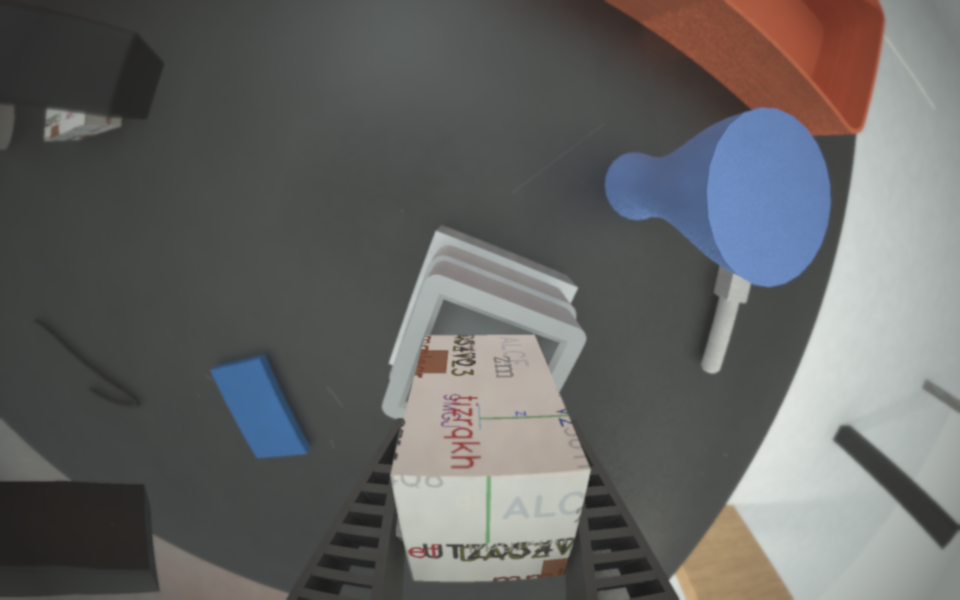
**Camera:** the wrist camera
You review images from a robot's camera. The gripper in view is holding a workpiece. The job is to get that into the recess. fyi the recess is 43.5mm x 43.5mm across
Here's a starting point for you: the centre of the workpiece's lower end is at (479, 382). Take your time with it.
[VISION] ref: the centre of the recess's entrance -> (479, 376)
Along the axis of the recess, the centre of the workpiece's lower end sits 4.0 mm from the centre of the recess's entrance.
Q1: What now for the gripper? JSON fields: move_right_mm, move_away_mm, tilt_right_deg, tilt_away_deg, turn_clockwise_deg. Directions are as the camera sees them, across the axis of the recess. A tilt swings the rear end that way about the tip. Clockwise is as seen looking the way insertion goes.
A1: {"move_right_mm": 0.1, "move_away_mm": -0.1, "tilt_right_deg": -2, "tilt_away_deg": 0, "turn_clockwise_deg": 21}
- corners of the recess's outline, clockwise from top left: (442, 300), (560, 345), (511, 439), (404, 404)
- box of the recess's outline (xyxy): [404, 300, 560, 439]
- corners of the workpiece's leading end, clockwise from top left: (426, 336), (532, 335), (526, 422), (431, 423)
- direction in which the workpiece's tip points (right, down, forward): [-0.06, -0.30, 0.95]
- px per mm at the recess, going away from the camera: 2.5
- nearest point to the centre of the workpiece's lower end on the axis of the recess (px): (479, 382)
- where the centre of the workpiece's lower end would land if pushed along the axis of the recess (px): (479, 377)
